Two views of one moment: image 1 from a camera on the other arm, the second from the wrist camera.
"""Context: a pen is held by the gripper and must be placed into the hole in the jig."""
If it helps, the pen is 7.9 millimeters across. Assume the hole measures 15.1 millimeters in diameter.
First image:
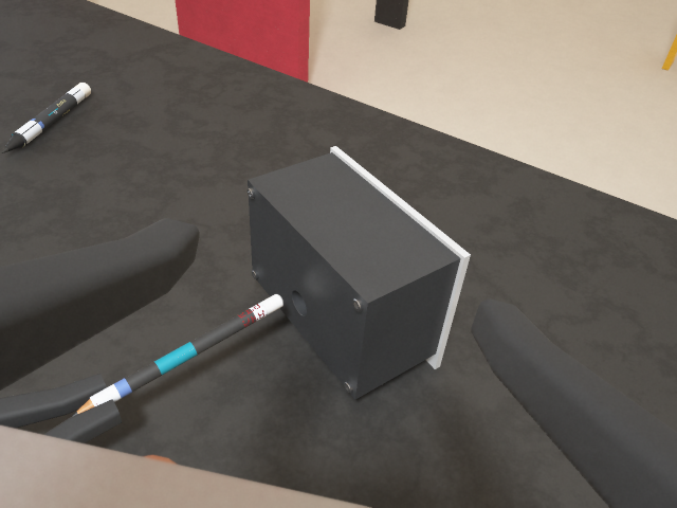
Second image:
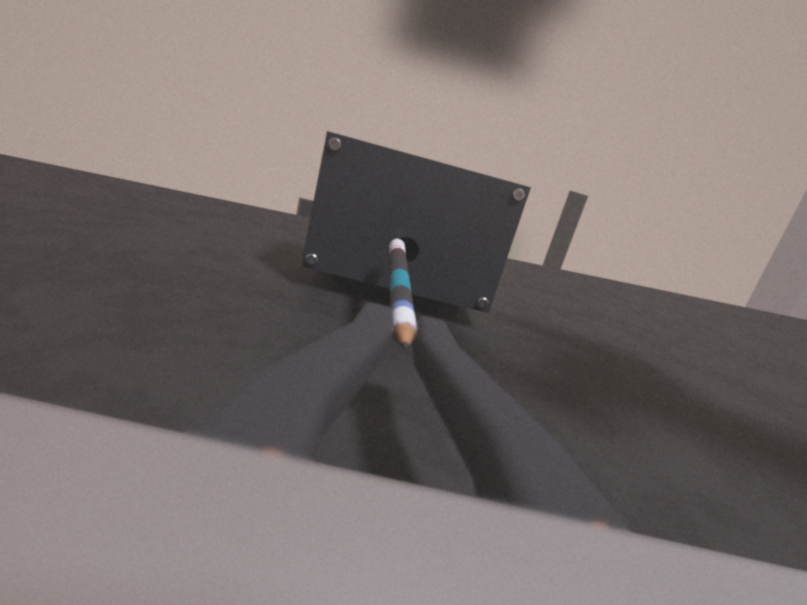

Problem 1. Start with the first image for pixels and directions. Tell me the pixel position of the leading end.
[280, 299]
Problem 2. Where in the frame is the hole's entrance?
[299, 303]
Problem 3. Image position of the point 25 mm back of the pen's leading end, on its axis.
[241, 321]
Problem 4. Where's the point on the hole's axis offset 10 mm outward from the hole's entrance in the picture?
[283, 310]
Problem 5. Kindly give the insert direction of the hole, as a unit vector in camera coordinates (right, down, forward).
[0.82, -0.35, 0.46]
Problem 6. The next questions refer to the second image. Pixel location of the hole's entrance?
[405, 250]
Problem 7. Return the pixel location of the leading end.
[396, 245]
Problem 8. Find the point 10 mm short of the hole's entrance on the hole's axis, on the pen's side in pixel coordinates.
[405, 254]
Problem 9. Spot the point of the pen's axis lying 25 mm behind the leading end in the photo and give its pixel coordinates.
[397, 258]
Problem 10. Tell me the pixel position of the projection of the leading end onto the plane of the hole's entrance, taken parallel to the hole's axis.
[397, 243]
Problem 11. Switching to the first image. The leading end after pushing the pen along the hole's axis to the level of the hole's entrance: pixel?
[293, 293]
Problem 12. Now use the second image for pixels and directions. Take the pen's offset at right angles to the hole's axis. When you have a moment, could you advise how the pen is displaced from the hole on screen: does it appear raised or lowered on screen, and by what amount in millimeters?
Raised, 4.2 mm
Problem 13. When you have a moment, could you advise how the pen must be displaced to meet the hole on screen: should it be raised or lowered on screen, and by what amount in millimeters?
Lowered, 4.2 mm
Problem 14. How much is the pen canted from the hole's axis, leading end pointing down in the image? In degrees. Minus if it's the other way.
-5
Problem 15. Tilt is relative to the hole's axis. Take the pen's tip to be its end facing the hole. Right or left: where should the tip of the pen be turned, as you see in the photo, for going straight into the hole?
right
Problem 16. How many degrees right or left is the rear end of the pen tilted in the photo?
2° right.
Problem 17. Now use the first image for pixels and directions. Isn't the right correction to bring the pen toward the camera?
Yes
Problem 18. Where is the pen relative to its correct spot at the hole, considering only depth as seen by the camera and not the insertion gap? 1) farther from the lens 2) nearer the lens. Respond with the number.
1
